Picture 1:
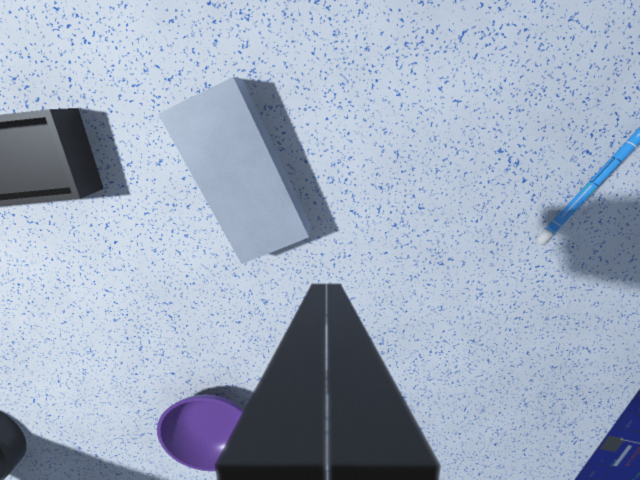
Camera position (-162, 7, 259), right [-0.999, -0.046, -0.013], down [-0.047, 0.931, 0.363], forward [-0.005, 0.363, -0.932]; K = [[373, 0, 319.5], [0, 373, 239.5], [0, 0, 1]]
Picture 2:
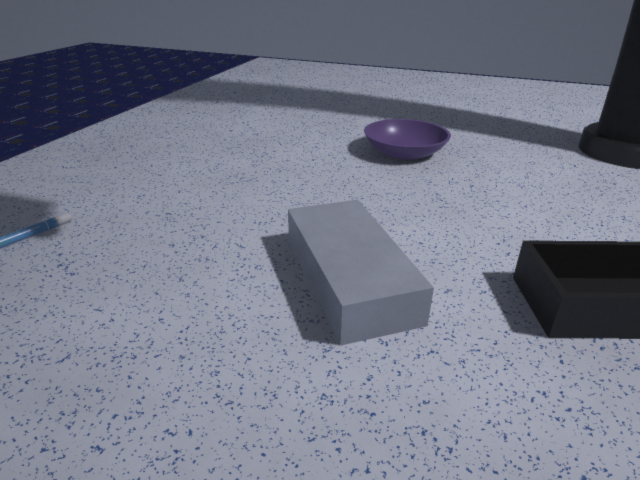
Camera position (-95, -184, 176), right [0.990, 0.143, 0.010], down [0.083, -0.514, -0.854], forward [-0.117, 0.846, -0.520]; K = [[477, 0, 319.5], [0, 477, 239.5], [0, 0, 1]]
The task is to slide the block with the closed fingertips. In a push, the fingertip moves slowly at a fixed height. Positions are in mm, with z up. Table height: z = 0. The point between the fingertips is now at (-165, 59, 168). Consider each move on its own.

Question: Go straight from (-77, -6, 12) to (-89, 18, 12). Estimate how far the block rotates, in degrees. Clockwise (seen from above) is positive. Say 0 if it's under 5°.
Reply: 0

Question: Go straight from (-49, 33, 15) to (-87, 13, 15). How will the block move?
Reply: It slides, and turns clockwise by about 20° (seen from above).

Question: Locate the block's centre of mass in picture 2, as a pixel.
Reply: (350, 261)

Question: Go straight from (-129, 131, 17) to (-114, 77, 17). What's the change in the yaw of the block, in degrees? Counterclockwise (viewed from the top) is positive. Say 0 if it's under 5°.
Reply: 0

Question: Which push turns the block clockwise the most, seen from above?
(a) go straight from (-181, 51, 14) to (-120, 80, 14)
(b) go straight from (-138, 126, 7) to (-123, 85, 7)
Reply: (a)

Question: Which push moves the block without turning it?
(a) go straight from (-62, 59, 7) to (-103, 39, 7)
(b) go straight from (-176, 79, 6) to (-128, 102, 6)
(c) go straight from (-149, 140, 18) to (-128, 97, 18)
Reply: (c)

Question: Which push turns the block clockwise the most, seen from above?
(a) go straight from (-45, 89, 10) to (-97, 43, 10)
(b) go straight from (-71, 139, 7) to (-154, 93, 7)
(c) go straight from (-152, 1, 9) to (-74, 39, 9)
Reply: (a)
